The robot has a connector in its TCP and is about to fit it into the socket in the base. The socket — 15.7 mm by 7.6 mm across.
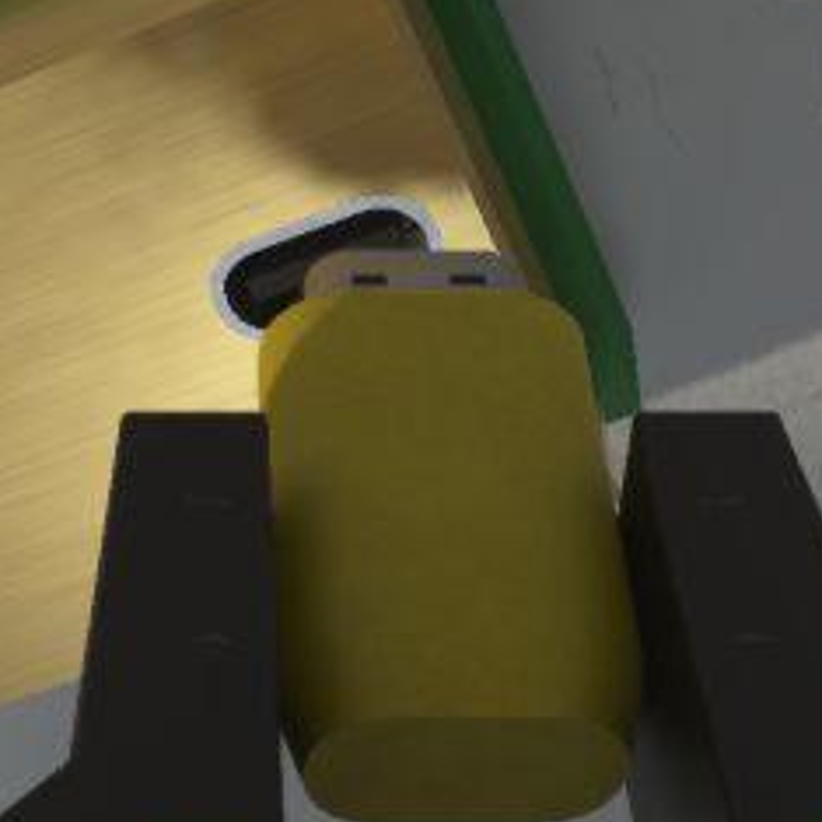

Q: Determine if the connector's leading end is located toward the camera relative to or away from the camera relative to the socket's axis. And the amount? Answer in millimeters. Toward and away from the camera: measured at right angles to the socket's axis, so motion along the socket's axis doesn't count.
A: 4 mm toward
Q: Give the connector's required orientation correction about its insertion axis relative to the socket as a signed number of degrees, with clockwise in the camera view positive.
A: -24.4°
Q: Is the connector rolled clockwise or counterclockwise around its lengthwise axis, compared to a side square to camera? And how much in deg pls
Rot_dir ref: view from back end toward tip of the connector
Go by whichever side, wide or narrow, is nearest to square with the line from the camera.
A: 8.6 degrees clockwise
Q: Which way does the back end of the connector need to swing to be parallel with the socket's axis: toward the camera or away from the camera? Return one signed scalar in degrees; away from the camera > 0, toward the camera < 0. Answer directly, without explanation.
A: -7.1
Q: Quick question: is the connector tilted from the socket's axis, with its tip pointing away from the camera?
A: No
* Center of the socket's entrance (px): (326, 270)
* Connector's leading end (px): (411, 285)
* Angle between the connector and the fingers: 7.0 degrees
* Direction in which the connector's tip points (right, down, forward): [-0.01, -0.71, 0.70]
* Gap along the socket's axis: 8 mm
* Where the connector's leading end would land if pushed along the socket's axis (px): (403, 221)
